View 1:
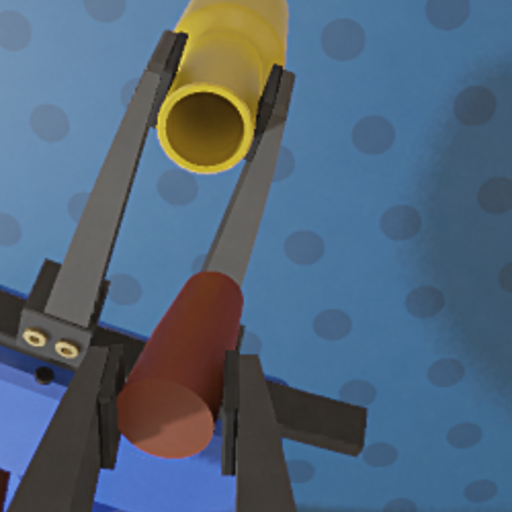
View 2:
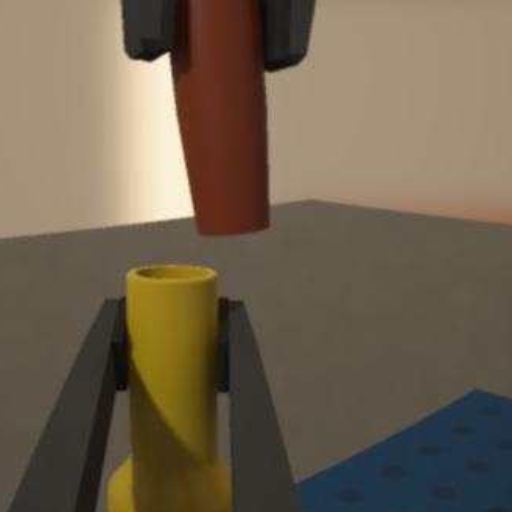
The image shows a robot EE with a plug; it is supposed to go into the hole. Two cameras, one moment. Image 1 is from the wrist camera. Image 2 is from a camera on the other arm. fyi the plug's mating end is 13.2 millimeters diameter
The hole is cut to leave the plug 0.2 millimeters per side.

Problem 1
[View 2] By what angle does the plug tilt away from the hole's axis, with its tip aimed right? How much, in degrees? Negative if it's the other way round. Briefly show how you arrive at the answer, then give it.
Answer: Tip at (233, 229)
30 mm back along its center line: (212, 24)
If it were straight, that would be at (233, 24)
The difference has a component of 20.6 px left
At about 6.85 px/mm, that's 20.6 / 6.85 = 3.0 mm
Its back end leans asin(3.0 / 30) = 6° that way, so its tip points right
Final answer: 6
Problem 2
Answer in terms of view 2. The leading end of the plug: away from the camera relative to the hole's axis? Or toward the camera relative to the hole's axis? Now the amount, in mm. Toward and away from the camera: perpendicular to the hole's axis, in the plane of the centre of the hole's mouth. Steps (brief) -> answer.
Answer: View 2: tip at (233, 229), hole at (172, 272)
View 1: tip at (212, 298), hole at (204, 129)
Let g be the gap along the axis, d the offset away from view 2's camera, and s the offset to the right in view 2
s ≈ 9.8 mm
In view 2 it looks 6.2 mm out along the axis: 0.98 g + 0.18 d - 0.01 s = 6.2
In view 1 it looks 27.1 mm out along the axis: 0.35 g - 0.94 d + 0.02 s = 27.1
Solving: g = 10.9 mm, d = -24.5 mm
Final answer: Toward, 24.5 mm
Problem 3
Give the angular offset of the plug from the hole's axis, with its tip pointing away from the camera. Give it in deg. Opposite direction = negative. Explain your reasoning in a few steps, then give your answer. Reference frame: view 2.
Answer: If it were straight, the plug would be seen about 83° from end-on
It's seen about 81° from end-on
Its back end leans 83 - 81 = 2° toward the camera, so its tip points away from the camera
Final answer: 2
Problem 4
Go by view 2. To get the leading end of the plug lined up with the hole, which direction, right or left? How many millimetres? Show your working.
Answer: Tip at (233, 229), hole at (172, 272)
Gap along the axis ≈ 10.8 mm
Pushed straight in, it lands at (233, 302)
Its miss has a component of 60.5 px right
Scale that way ≈ 6.15 px/mm
Offset = 60.5 / 6.15 = 9.8 mm
Final answer: Left, 9.8 mm
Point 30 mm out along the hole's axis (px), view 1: (183, 201)
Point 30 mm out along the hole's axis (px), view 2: (172, 107)
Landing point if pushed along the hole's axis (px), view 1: (218, 268)
